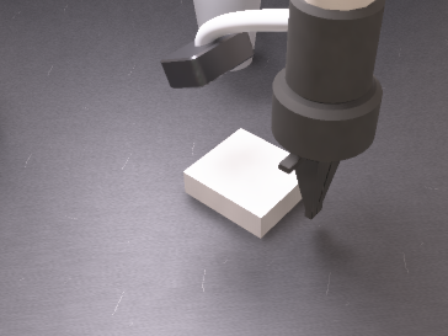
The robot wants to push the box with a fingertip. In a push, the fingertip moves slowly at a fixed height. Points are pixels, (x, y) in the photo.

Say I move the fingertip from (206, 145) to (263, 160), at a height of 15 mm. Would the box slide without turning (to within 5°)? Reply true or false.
false
